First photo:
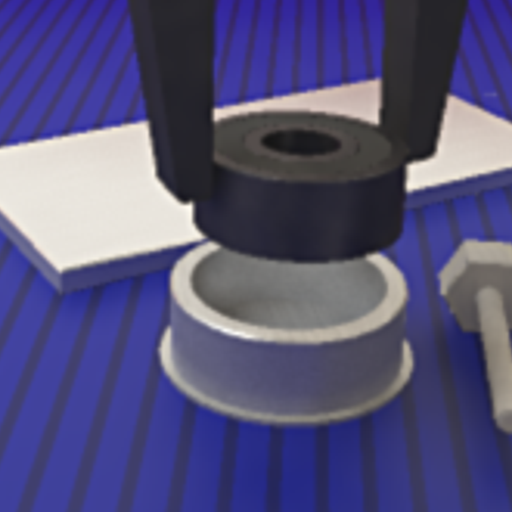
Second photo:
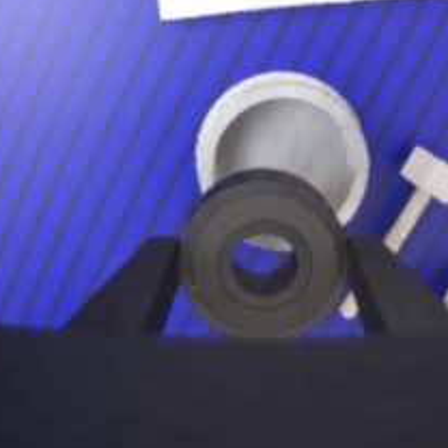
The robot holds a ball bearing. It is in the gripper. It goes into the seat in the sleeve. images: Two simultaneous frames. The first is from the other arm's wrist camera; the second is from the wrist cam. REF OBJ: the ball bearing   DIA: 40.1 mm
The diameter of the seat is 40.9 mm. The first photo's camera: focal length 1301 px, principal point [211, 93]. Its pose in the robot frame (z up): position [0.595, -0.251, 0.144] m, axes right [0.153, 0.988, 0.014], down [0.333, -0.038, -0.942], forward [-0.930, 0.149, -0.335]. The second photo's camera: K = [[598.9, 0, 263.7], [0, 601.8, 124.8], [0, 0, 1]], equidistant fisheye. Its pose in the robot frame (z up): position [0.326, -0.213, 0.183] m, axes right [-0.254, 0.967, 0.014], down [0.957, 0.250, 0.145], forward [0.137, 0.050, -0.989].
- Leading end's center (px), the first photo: [297, 219]
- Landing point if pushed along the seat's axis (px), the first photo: [293, 319]
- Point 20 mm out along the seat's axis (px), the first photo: [291, 192]
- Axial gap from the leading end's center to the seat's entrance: 21.5 mm
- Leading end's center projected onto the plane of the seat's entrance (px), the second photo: [261, 220]
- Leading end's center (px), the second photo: [262, 245]
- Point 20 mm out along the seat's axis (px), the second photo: [287, 187]
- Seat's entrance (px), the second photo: [284, 169]
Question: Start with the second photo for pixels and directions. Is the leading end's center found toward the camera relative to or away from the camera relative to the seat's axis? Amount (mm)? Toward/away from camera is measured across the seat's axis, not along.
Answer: 14.2 mm away
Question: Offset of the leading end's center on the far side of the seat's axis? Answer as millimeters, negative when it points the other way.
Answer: +14.2
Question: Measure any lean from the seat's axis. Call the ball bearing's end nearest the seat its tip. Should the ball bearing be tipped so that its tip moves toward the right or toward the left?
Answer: Its tip should move toward the right.
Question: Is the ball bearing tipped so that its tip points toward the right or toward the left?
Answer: Its tip points toward the left.
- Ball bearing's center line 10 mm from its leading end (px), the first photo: [299, 170]
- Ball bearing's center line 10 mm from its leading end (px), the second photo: [263, 258]
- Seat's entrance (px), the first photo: [288, 280]
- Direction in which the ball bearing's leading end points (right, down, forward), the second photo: [-0.04, -0.11, 0.99]
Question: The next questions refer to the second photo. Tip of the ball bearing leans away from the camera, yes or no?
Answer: Yes
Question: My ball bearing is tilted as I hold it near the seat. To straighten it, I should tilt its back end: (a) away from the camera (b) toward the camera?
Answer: a
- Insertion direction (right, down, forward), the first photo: [-0.01, 0.94, 0.33]
